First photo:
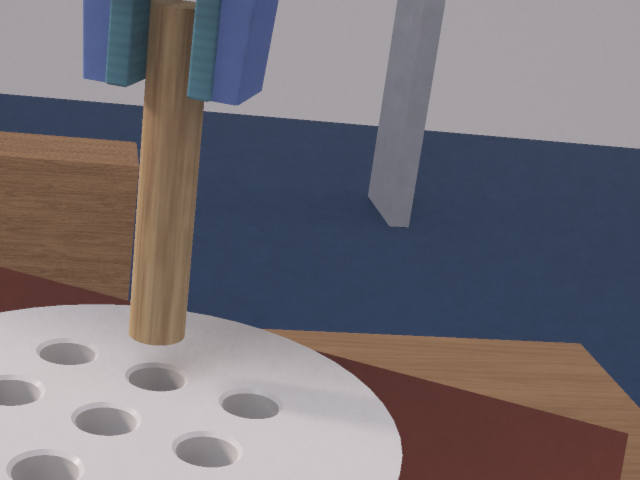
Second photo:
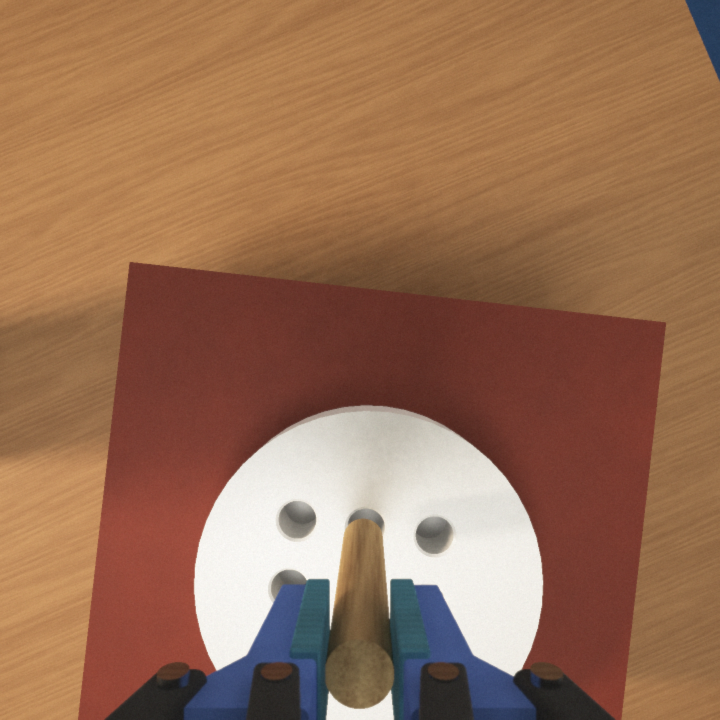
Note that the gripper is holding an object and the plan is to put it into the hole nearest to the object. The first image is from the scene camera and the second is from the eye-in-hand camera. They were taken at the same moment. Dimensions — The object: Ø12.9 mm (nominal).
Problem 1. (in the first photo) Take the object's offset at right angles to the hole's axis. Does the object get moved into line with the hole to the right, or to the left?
right
